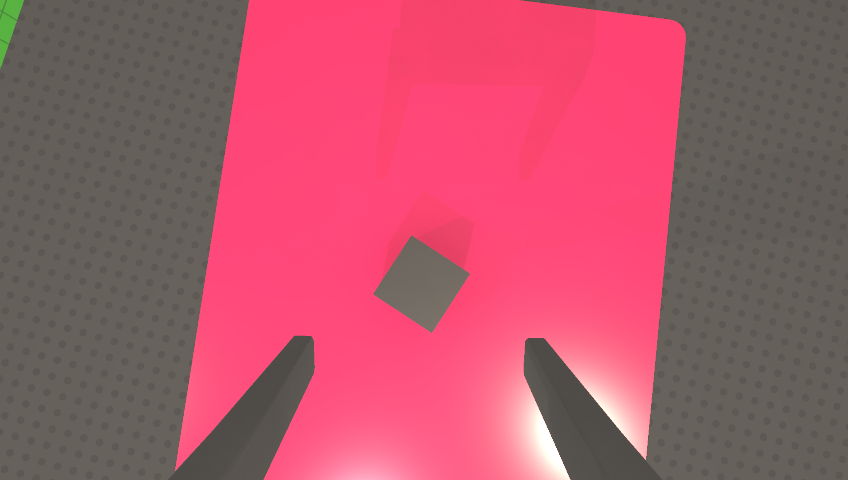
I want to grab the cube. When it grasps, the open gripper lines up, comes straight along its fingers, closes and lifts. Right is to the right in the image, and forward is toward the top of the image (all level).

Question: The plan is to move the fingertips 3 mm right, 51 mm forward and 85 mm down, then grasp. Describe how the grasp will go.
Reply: It slips out as the fingers close.
